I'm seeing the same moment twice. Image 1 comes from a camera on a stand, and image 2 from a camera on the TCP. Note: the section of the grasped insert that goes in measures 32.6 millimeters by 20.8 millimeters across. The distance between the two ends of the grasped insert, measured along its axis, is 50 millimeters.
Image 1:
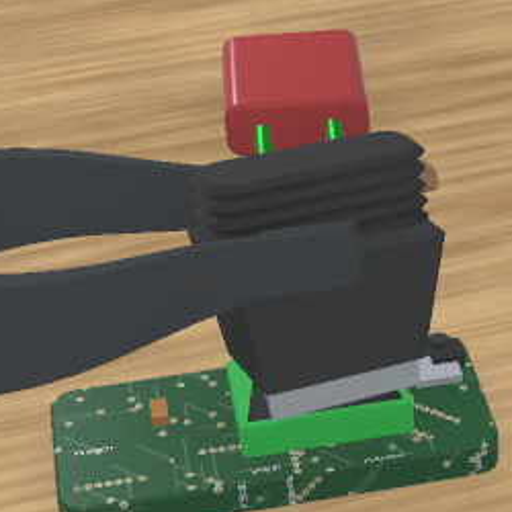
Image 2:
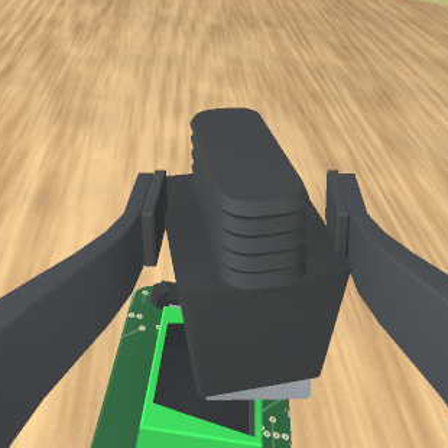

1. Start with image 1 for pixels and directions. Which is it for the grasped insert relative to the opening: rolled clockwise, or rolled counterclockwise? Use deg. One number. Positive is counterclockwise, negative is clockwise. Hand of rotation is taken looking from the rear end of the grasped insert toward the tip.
13
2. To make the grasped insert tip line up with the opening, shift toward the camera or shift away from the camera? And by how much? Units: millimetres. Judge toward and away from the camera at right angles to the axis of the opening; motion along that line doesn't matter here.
6.9 mm away
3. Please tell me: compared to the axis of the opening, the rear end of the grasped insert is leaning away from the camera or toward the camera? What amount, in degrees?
11 degrees away
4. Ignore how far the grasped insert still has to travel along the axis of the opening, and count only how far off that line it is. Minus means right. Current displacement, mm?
-2.2 mm
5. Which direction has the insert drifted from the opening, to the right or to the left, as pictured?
It has drifted to the right.
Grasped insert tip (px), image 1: [328, 384]
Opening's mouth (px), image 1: [318, 380]
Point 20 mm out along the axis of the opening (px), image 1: [311, 303]
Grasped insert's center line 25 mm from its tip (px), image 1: [318, 274]
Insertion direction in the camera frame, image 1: [0.00, 0.82, 0.57]
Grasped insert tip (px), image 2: [243, 353]
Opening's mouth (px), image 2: [208, 367]
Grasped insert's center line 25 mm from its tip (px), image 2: [242, 256]
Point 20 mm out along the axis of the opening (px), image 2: [224, 293]
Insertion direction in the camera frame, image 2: [-0.20, 0.92, 0.33]
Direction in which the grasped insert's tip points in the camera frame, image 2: [0.00, 0.95, 0.32]
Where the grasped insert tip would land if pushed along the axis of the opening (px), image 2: [239, 367]
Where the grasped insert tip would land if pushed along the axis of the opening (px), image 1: [330, 399]
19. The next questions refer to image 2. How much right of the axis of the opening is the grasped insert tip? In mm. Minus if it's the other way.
6.9
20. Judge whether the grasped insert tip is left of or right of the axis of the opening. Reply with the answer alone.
Right
